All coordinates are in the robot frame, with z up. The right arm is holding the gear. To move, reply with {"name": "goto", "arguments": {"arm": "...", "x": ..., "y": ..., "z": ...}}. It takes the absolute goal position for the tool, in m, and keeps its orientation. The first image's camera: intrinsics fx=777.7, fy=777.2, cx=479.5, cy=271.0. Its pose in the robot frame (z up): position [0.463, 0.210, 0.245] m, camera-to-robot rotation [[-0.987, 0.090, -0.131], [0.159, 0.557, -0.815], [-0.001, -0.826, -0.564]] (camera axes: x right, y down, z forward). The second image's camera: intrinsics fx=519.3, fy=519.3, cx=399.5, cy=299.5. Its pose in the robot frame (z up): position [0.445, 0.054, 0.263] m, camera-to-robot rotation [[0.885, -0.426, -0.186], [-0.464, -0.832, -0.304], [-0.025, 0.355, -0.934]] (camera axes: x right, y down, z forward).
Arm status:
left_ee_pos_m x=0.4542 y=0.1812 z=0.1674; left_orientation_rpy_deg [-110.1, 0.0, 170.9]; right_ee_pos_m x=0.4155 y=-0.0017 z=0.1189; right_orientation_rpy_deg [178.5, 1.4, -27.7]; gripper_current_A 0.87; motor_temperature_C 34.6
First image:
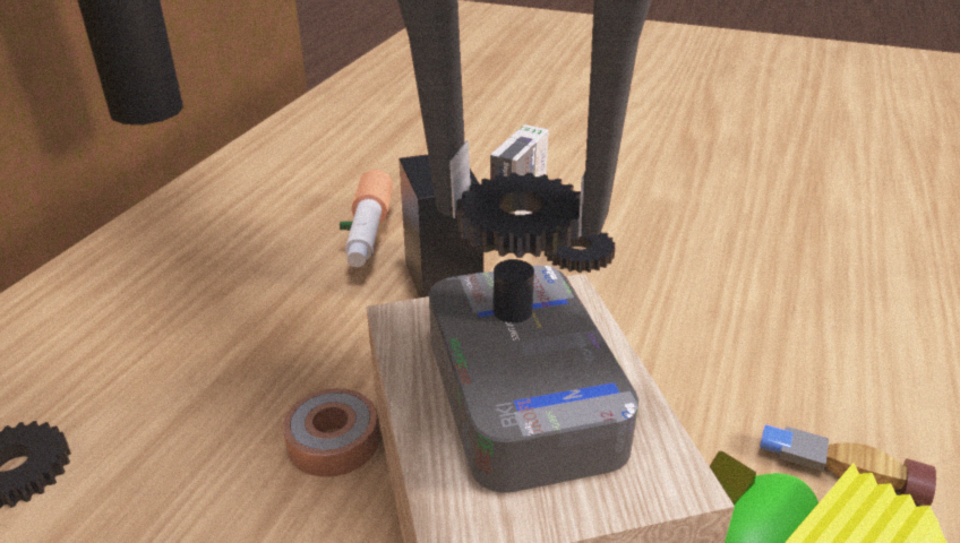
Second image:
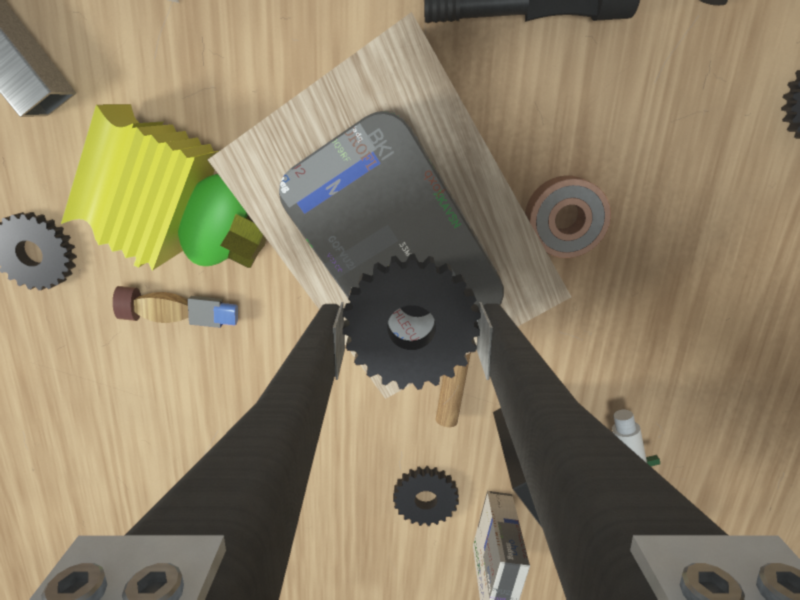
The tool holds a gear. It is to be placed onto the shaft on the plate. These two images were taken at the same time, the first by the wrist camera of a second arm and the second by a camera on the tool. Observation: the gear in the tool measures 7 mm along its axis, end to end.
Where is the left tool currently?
x=0.4542 y=0.1812 z=0.1674

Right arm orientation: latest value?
[178.5, 1.4, -27.7]

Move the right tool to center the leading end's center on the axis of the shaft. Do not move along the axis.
{"name": "goto", "arguments": {"arm": "right", "x": 0.4169, "y": -0.0032, "z": 0.1189}}
